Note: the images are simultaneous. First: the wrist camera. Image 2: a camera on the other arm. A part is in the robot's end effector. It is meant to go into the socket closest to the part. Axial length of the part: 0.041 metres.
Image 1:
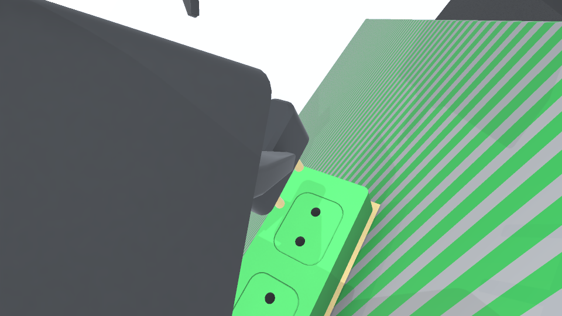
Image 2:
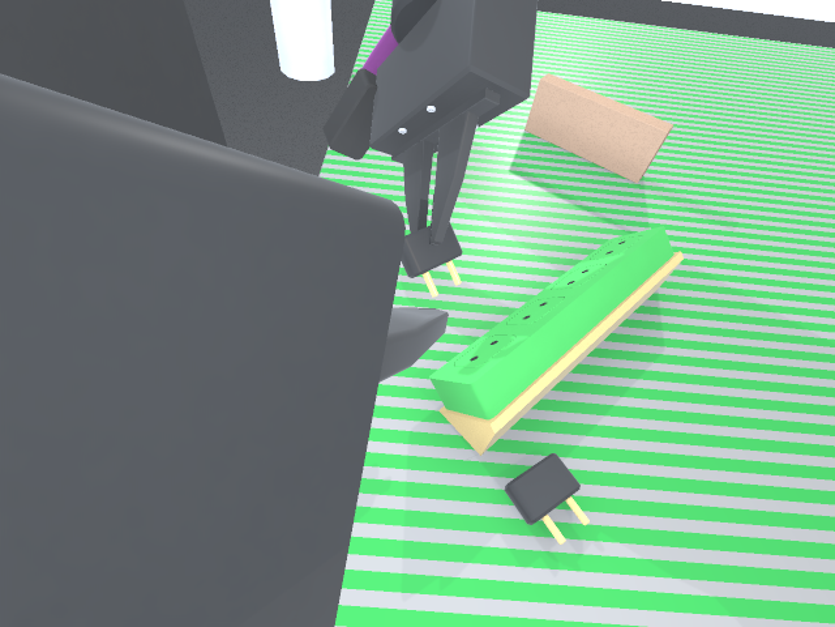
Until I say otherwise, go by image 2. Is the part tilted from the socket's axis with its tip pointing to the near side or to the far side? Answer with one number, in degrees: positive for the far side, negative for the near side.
-5
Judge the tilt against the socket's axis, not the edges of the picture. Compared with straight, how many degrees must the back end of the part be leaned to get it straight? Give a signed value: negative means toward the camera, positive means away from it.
-5°
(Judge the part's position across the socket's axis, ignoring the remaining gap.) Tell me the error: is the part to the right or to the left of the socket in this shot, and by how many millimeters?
To the left, 3.8 millimeters
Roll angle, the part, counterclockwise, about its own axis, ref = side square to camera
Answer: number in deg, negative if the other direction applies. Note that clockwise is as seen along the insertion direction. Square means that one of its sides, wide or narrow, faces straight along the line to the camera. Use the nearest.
32
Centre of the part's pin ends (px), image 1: (290, 185)
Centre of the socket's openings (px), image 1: (308, 226)
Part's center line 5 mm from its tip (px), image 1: (286, 181)
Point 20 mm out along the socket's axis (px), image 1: (298, 212)
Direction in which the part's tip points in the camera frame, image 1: [0.32, 0.45, 0.83]
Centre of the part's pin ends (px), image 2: (447, 290)
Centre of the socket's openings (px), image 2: (484, 350)
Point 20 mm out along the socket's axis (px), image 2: (470, 323)
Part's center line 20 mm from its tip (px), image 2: (434, 260)
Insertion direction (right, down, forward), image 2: [0.46, 0.87, 0.19]
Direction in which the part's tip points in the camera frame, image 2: [0.41, 0.91, 0.11]
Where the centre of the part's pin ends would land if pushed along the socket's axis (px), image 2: (478, 352)
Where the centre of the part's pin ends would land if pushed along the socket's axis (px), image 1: (314, 223)
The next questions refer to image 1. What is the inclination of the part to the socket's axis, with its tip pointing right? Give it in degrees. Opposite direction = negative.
0
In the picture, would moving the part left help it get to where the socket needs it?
Yes
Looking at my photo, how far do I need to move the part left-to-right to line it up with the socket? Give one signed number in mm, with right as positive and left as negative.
-3.7 mm
